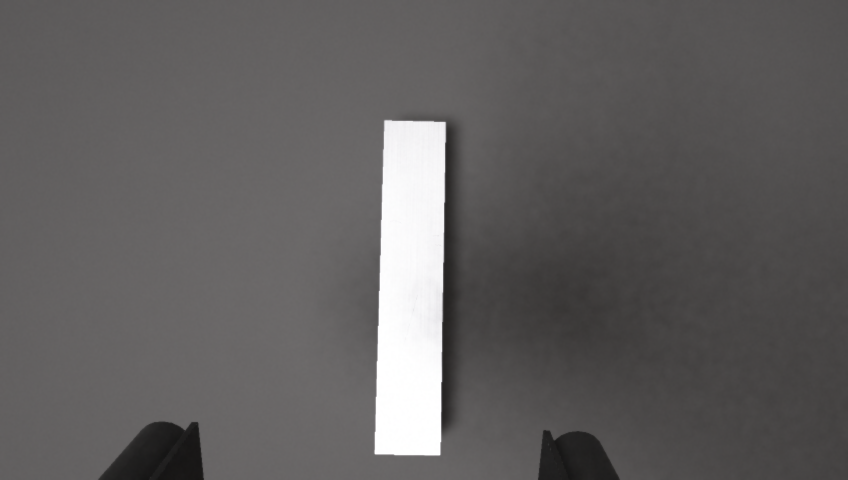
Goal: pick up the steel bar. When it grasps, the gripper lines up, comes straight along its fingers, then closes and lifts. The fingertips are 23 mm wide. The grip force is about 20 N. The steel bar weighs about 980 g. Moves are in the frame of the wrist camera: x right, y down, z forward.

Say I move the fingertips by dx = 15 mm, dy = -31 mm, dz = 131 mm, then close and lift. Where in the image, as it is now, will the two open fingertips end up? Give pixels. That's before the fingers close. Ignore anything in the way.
[349, 285] and [509, 289]

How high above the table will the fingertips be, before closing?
14 mm

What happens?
It's held firmly, and lifts cleanly.
